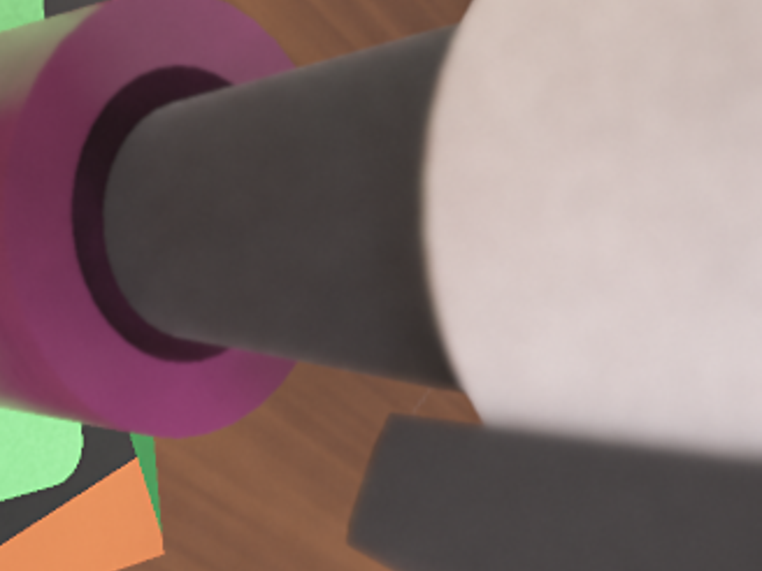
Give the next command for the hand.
It's lined up and straight, so slide it straight in.
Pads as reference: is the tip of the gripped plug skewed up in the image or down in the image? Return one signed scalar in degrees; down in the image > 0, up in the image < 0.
0
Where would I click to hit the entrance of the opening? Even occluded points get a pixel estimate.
x=189, y=215
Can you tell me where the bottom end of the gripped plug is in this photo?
x=195, y=220
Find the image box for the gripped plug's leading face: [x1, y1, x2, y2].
[103, 102, 277, 337]
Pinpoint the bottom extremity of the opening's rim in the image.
x=194, y=362
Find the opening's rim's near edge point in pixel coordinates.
x=71, y=220
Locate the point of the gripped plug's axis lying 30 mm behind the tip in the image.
x=640, y=203
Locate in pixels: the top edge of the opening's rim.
x=183, y=65
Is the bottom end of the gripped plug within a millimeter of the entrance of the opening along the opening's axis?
Yes
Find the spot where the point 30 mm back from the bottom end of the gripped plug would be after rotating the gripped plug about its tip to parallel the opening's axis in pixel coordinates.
x=641, y=201
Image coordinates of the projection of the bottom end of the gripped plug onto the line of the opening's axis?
x=193, y=214
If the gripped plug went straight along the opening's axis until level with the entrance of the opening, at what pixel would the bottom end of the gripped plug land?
x=191, y=220
